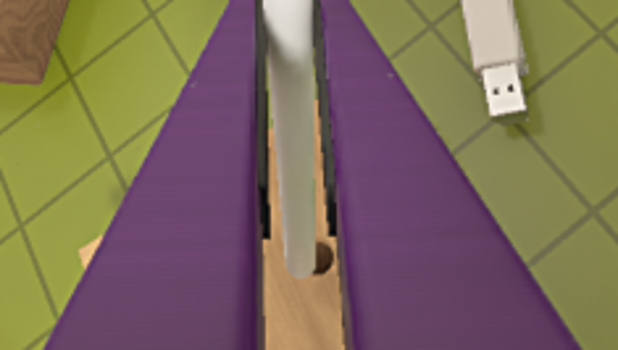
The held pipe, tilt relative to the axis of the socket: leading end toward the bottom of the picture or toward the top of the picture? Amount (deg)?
1 deg down
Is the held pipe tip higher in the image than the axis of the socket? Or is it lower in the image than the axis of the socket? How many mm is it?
3.1 mm lower
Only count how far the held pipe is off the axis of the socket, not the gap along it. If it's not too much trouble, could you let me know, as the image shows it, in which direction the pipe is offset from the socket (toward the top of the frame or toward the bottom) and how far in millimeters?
Toward the bottom of the frame, 3.1 mm
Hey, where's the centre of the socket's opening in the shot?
x=317, y=257
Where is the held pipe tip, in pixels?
x=300, y=262
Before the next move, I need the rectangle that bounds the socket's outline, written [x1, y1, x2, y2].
[303, 241, 332, 274]
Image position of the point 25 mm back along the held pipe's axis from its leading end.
x=298, y=220
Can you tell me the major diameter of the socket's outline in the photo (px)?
33
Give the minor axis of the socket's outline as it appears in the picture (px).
29
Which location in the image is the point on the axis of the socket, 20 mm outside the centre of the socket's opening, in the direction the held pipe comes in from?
x=284, y=230
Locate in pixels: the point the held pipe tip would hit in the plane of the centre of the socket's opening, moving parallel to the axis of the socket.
x=314, y=273
